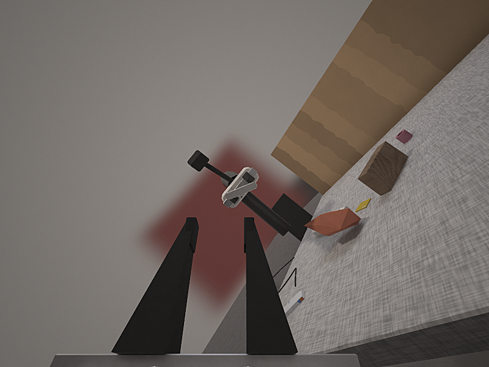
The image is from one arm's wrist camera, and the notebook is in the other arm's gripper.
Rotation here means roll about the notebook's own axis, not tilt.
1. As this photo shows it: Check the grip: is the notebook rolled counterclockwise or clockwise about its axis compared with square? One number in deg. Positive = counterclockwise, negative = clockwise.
-28
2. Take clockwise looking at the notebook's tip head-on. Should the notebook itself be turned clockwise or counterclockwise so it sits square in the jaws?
Counterclockwise
